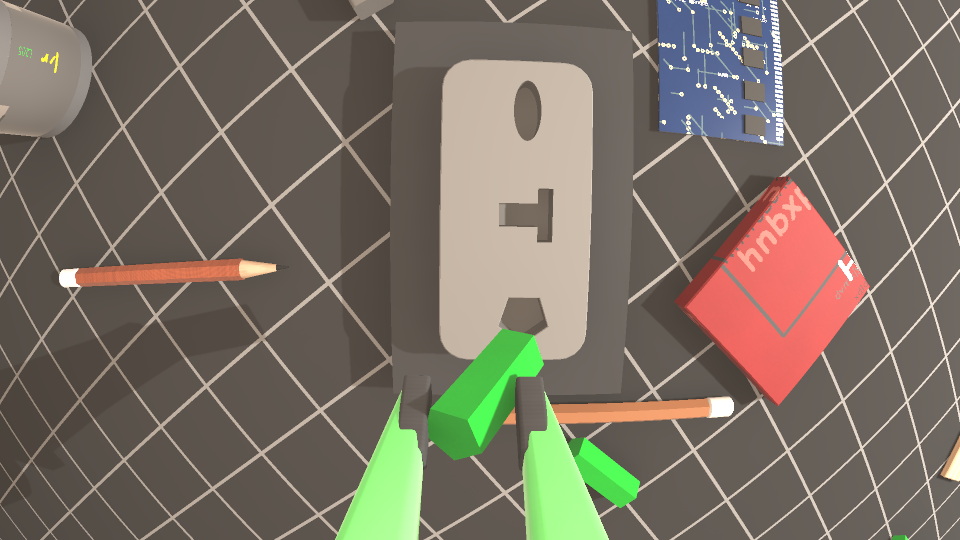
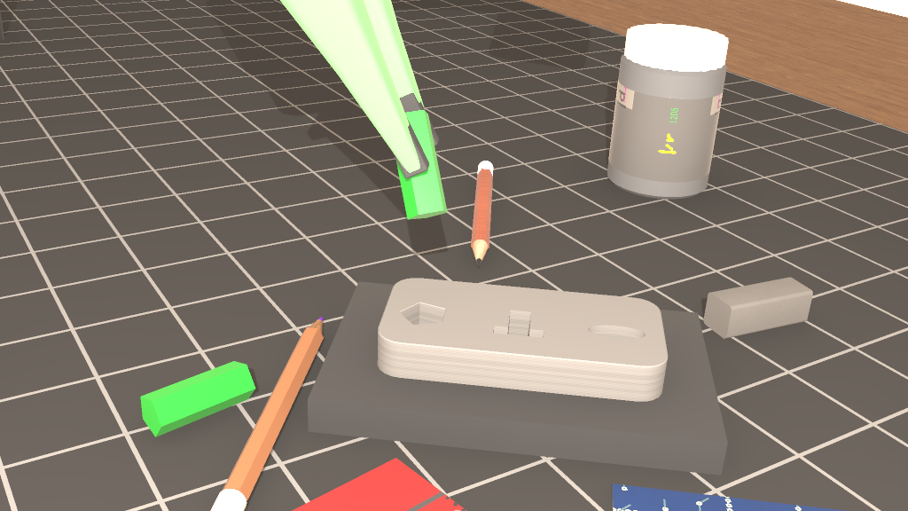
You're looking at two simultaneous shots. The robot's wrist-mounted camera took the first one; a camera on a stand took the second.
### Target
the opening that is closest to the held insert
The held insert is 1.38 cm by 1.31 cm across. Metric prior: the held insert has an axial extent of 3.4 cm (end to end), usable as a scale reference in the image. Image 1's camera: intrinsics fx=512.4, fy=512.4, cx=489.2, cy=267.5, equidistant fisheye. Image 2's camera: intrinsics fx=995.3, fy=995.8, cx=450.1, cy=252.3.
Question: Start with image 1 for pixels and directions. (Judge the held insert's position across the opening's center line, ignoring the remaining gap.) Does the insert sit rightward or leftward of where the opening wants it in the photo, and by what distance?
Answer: Leftward, 4.5 mm

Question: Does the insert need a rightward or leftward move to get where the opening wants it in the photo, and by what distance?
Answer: Rightward, 4.5 mm

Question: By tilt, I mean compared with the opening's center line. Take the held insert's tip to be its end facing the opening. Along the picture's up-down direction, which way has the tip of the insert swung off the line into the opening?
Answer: Upward

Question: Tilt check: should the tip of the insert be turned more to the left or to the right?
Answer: left

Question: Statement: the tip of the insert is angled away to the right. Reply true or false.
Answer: true

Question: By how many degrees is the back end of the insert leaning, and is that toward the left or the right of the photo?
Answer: 28°, toward the left.
